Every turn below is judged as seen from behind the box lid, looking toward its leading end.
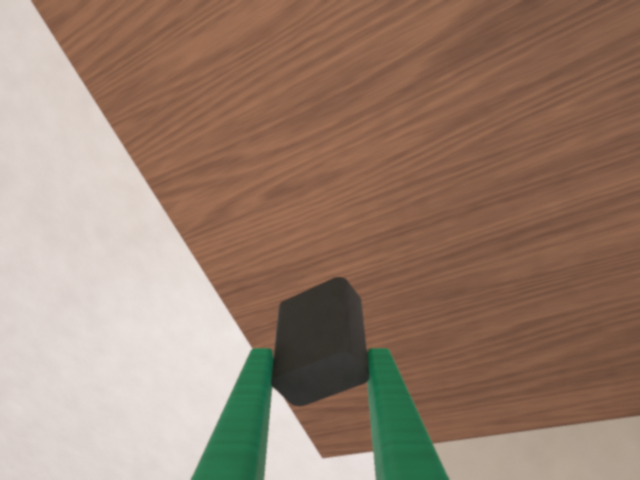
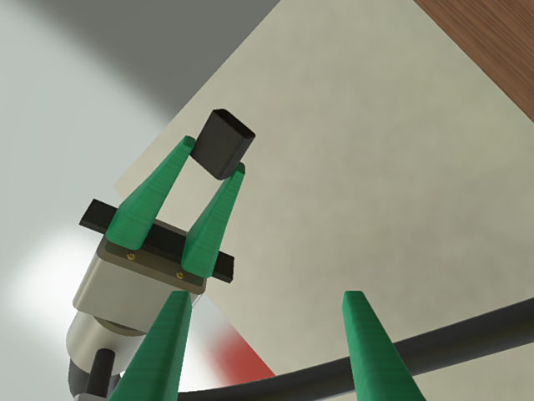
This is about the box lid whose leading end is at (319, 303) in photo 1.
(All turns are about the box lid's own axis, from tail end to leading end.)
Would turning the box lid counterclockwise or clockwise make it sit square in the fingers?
clockwise
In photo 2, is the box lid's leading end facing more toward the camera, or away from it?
toward
